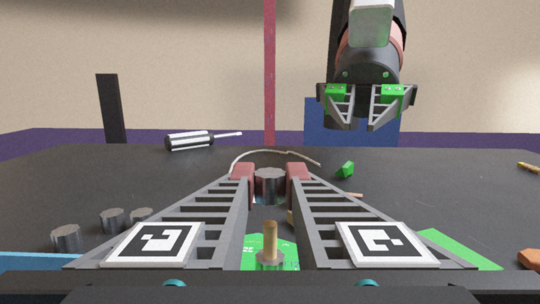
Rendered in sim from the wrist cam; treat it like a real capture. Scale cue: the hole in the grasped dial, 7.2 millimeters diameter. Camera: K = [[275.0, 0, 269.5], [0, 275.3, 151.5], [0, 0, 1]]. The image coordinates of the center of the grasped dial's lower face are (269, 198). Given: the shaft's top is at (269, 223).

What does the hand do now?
It's lined up and straight, so slide it straight on.
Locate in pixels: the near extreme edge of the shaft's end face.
(269, 227)
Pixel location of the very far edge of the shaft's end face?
(269, 219)
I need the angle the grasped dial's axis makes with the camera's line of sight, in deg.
65
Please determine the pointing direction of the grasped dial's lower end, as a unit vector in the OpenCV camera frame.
[0.00, 0.97, 0.26]
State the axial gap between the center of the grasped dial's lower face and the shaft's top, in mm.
12.9
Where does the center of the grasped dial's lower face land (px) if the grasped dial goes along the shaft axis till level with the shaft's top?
(269, 223)
